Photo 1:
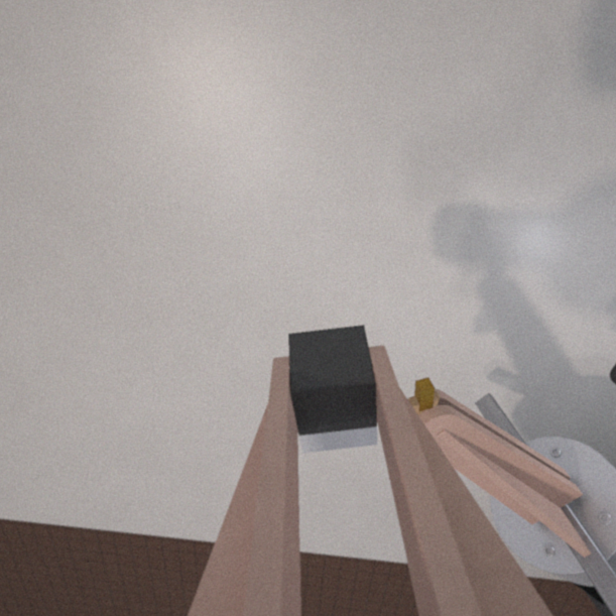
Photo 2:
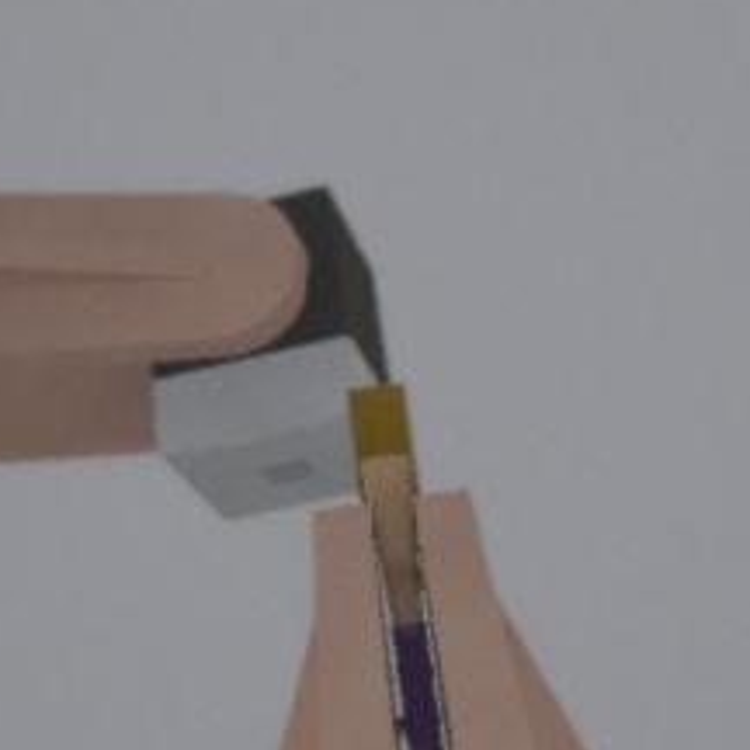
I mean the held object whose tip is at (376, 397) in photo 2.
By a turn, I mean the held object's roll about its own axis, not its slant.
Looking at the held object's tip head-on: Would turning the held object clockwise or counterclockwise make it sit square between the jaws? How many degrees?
0 degrees
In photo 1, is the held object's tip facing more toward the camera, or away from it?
Toward
